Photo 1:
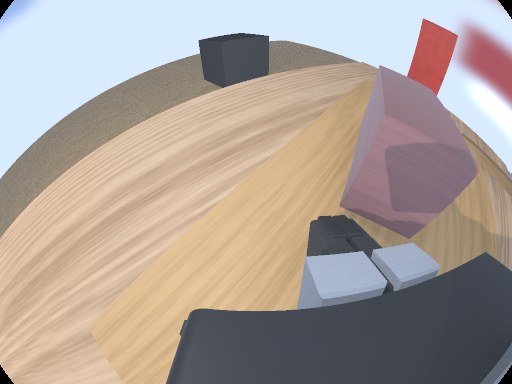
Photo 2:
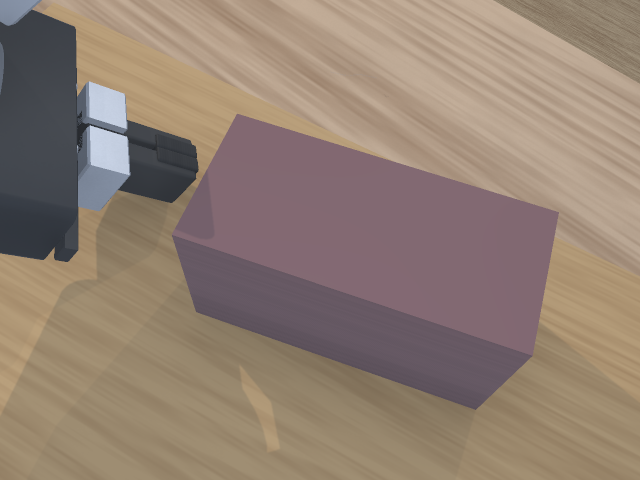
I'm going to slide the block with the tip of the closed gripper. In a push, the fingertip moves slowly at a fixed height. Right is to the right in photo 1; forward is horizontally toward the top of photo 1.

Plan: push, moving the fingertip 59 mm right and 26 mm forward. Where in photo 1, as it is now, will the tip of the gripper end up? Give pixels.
(394, 197)

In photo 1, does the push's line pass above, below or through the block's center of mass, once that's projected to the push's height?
Below it

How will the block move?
It slides, and turns counterclockwise by about 10° (seen from above).
